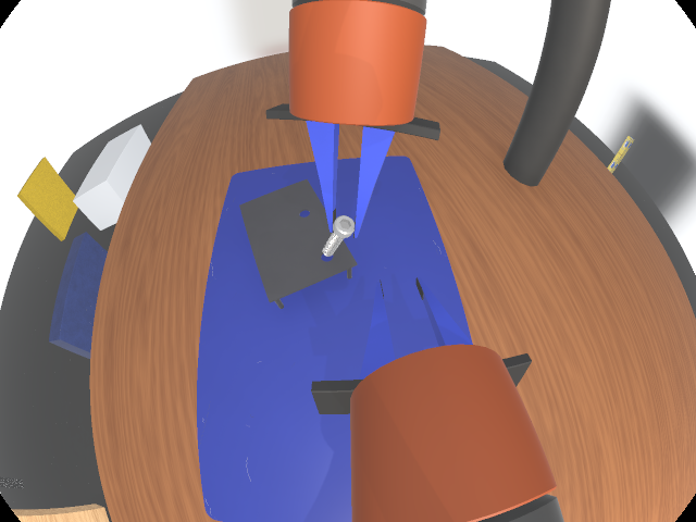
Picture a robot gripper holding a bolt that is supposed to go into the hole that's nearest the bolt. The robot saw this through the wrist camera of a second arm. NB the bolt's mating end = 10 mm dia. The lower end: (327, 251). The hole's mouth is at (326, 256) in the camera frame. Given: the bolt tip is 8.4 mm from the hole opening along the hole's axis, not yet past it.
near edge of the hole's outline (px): (327, 261)
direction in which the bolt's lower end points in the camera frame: [-0.33, 0.37, 0.87]
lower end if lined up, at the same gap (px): (326, 251)
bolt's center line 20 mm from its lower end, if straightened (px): (325, 238)
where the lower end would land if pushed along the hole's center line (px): (328, 256)
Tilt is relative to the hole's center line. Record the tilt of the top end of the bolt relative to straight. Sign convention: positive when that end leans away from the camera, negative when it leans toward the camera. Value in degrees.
-11°
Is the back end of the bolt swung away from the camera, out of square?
No
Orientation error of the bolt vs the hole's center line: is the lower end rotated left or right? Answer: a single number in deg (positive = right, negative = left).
-19
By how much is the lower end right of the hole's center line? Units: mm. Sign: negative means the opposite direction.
+1.4
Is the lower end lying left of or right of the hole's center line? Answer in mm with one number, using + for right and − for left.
+1.4
